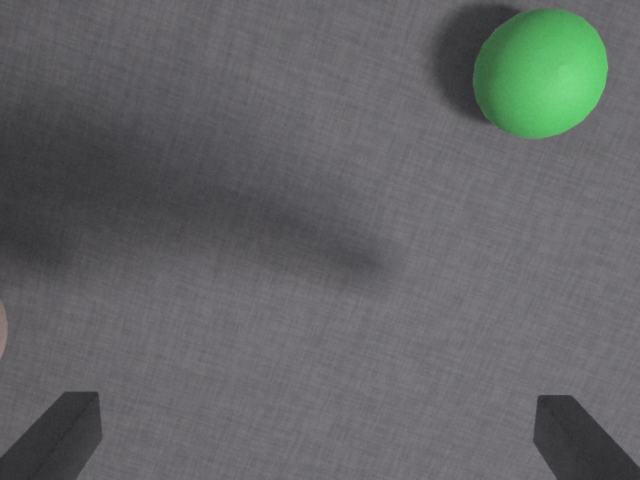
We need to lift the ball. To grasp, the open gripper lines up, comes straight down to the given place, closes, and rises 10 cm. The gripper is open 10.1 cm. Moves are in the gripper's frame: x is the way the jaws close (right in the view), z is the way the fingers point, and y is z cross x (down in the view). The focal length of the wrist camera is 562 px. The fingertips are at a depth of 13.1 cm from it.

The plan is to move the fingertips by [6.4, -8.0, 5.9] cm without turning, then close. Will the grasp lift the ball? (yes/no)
yes

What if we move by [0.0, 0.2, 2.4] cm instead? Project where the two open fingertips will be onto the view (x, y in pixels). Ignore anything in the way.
[134, 374] and [502, 377]

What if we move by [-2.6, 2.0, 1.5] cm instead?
[29, 453] and [407, 456]

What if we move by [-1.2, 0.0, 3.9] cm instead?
[110, 346] and [448, 349]

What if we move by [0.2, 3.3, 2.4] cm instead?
[147, 473] and [498, 475]

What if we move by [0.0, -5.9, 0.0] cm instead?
[77, 161] and [562, 165]

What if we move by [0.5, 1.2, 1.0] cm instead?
[140, 439] and [538, 442]

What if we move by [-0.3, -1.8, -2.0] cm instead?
[37, 387] and [568, 391]

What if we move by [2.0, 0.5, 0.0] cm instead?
[185, 434] and [616, 437]
